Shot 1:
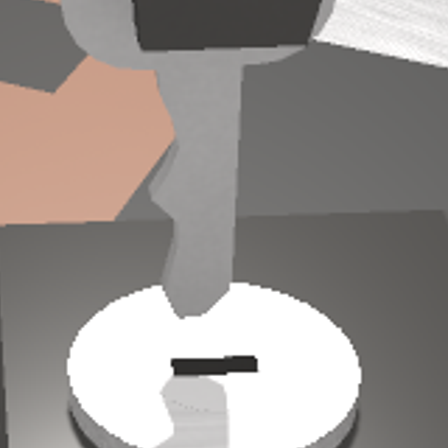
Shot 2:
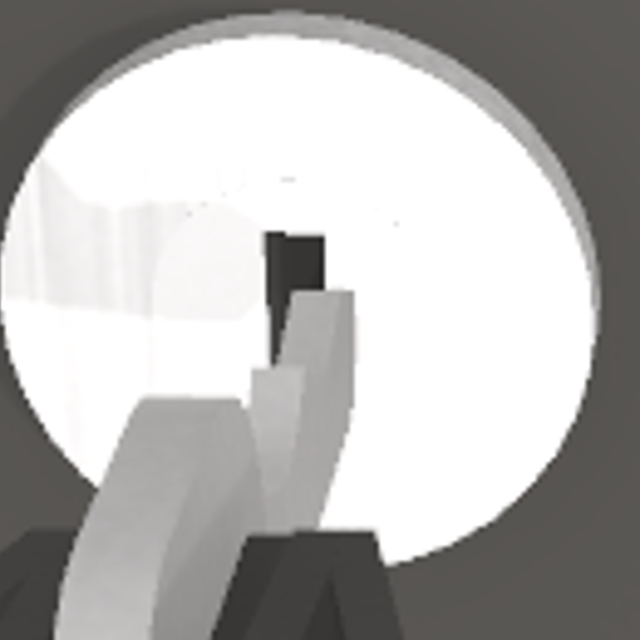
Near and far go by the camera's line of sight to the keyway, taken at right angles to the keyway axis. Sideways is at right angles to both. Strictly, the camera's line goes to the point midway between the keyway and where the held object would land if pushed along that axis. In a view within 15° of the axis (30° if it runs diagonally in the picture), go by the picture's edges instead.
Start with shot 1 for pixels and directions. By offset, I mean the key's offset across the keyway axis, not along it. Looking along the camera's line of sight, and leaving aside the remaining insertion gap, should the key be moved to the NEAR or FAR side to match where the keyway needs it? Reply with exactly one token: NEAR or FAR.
NEAR
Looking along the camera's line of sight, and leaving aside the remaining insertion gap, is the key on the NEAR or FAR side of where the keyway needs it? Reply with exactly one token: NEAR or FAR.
FAR
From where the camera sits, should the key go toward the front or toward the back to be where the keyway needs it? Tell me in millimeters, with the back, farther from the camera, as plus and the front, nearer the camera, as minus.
-2.1 mm
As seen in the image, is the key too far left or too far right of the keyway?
Too far left
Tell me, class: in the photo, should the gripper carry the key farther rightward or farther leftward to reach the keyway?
It should carry it farther rightward.
